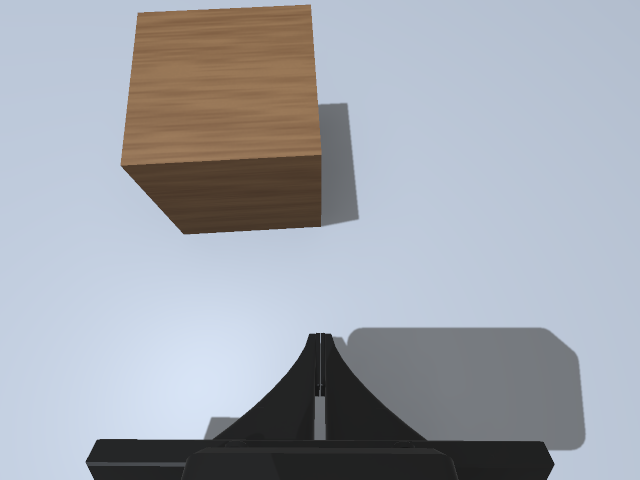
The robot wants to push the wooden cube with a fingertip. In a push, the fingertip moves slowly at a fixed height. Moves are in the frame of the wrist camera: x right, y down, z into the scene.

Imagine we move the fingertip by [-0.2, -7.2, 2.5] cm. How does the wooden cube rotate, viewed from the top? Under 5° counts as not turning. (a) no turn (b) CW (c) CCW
c

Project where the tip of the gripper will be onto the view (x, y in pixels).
[315, 135]
